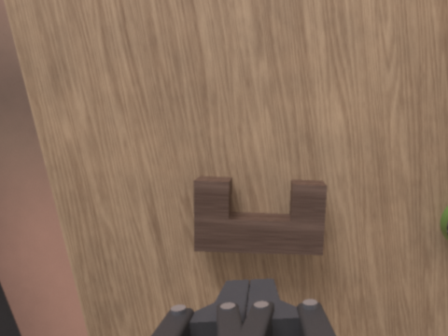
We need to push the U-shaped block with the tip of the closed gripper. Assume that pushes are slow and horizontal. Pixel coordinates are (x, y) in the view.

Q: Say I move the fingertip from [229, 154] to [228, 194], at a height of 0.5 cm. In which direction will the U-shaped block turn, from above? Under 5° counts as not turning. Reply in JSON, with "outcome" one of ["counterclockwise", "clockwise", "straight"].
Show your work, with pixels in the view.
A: In the view, it goes mostly down.
The center of mass is at [260, 220].
The push's line passes left of the center of mass.
Pushing down, left of the center of mass, turns it counterclockwise.
Answer: {"outcome": "counterclockwise"}
